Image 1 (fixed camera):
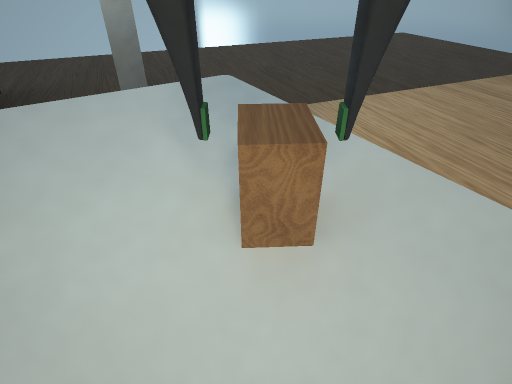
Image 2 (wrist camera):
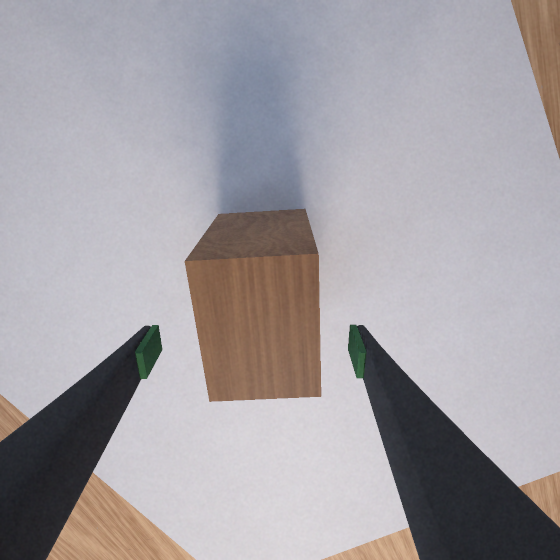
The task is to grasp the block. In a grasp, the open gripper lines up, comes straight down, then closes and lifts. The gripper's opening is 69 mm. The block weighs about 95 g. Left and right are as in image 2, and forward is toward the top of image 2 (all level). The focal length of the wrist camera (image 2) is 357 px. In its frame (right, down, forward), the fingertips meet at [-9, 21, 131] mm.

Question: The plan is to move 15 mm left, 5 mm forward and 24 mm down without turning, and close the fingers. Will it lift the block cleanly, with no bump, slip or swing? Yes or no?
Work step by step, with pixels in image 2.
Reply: Open fingertips: [142, 296] and [305, 295]
Their height above the table: 36 mm
Way in: a finger hits the block at [317, 321].
Answer: No

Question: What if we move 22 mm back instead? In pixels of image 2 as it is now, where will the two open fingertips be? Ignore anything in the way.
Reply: [168, 384] and [344, 384]

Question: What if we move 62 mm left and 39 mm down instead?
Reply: [54, 291] and [201, 291]
